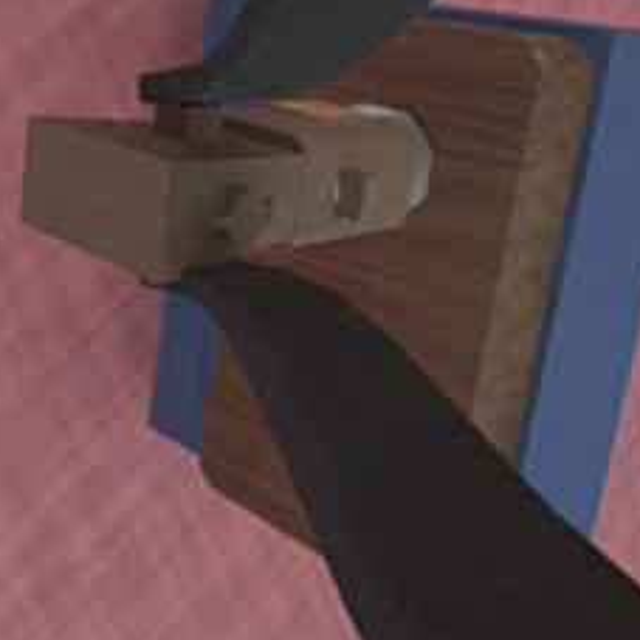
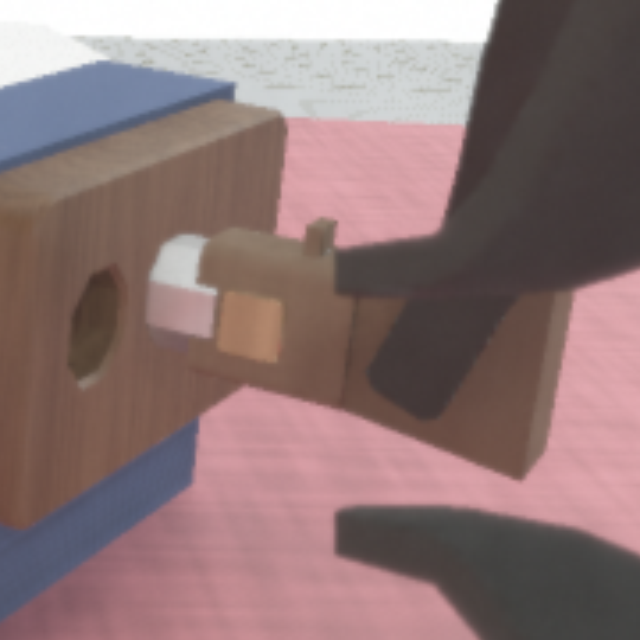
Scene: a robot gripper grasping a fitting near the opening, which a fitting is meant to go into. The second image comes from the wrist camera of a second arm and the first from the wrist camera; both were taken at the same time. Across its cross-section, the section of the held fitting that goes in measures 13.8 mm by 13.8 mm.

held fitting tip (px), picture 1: [385, 161]
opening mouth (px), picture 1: [380, 156]
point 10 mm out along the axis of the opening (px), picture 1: [334, 158]
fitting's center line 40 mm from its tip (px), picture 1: [154, 187]
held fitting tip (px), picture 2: [166, 288]
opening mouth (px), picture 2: [98, 326]
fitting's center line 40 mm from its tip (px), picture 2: [471, 356]
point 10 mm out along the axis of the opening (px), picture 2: [166, 342]
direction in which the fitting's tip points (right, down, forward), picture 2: [-0.88, -0.22, 0.42]
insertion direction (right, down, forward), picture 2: [-0.86, -0.22, 0.47]
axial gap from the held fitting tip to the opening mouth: 9.8 mm
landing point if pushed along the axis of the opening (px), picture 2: [99, 273]
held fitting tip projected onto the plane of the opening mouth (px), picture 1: [431, 159]
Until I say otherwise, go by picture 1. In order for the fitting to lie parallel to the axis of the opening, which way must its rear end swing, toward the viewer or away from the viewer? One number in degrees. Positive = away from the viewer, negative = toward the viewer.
-1
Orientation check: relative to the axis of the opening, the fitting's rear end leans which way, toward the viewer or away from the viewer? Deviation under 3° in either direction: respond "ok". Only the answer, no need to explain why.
ok
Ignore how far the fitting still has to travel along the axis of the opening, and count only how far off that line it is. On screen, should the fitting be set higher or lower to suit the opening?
higher
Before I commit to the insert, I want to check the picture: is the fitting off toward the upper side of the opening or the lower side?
It's off toward the lower side in the picture.
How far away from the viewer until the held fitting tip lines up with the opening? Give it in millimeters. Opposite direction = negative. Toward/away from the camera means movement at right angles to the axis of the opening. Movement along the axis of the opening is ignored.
7.7
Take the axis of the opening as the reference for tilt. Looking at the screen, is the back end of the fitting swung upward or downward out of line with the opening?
downward
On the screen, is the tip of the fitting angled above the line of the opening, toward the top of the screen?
Yes
